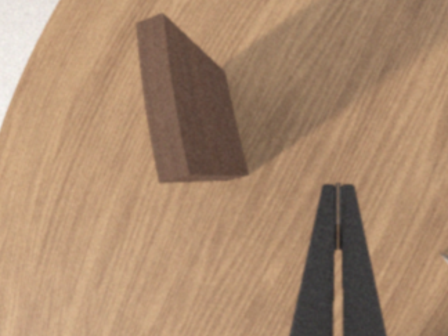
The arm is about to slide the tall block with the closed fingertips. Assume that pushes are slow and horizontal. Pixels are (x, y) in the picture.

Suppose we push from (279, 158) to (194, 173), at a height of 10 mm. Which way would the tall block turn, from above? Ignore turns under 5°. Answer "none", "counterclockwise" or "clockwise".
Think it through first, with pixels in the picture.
In the picture, it goes mostly left.
The center of mass is at (199, 112). Projected to the push's height, it's at (221, 122).
The push's line passes below the center of mass.
Pushing left, below the center of mass, turns it clockwise.
Answer: clockwise
